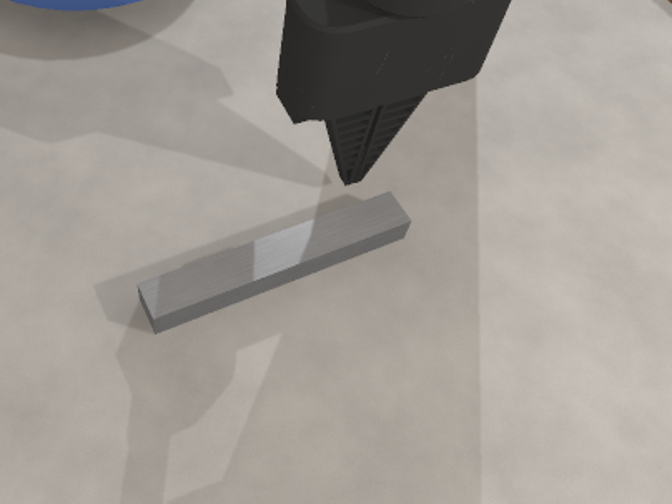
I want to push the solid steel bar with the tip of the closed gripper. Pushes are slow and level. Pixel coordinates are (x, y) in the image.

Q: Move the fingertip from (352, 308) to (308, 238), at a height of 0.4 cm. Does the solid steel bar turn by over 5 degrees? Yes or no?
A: Yes
